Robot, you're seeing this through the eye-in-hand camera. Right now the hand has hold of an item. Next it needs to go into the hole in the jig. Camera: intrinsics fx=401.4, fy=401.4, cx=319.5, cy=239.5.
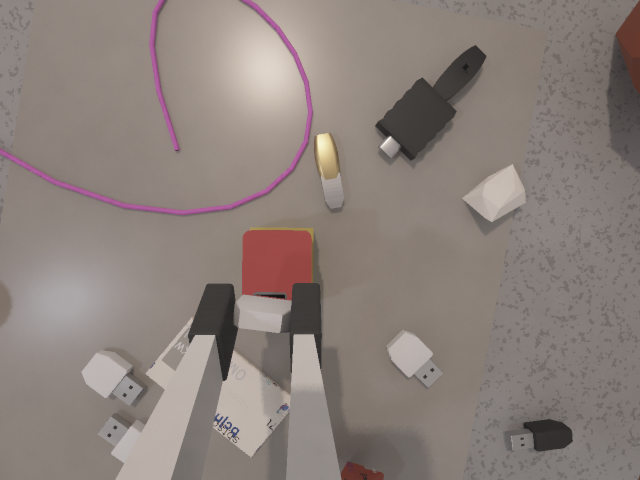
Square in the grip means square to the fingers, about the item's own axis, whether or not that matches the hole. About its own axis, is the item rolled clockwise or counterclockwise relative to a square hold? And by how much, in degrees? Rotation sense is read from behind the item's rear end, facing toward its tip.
Clockwise, 7.7°

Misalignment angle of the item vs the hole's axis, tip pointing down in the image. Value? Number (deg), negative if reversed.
0.0

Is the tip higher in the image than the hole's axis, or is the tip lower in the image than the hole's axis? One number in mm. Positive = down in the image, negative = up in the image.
-1.1

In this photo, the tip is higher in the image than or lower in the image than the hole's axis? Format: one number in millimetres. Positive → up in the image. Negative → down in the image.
1.1

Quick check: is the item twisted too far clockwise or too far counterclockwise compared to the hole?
clockwise

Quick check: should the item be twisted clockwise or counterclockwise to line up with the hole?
counterclockwise

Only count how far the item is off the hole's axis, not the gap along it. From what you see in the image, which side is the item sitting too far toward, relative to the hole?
The right

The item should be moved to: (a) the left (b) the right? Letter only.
a

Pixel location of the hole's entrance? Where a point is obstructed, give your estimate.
(269, 300)

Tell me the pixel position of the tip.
(269, 302)

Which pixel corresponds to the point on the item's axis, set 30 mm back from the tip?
(260, 320)

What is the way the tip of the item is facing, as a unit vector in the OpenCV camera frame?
[-0.03, -0.03, 1.00]

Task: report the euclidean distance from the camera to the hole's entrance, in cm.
17.0 cm

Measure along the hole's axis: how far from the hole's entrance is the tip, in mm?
Unclear when looking along the axis: probably 0 to 15 mm. A look from the side would settle it.

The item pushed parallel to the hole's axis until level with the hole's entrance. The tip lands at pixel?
(272, 297)

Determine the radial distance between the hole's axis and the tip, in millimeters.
1.6 mm
